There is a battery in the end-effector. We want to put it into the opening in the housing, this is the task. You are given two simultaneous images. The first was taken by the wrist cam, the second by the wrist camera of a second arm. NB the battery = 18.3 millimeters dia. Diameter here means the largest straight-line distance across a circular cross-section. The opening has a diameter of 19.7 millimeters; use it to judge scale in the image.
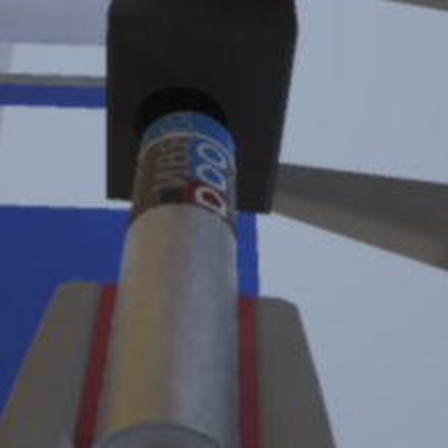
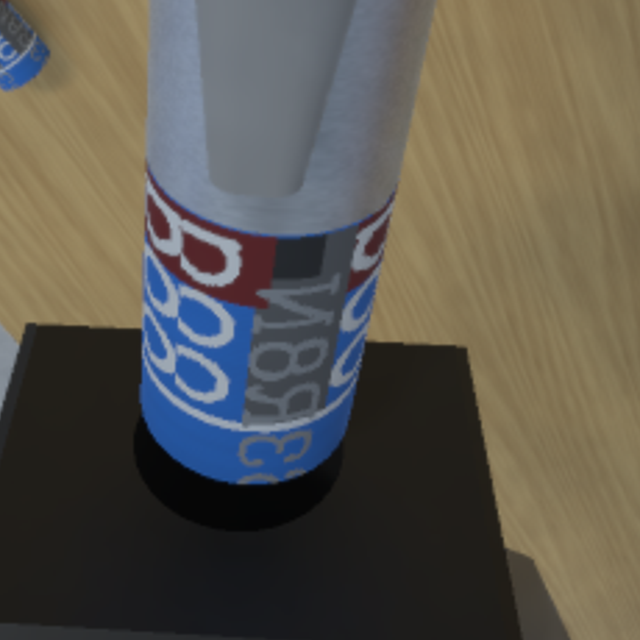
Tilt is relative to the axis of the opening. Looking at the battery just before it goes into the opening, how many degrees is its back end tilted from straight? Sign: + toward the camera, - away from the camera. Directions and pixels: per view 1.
+2.4°
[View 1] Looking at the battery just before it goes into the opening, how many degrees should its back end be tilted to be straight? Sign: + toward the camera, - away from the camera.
-2.4°
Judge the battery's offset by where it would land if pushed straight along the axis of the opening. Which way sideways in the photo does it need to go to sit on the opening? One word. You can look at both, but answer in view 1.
left
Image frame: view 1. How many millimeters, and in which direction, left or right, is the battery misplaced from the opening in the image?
2 mm, right
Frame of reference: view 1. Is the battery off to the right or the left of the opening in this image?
The right
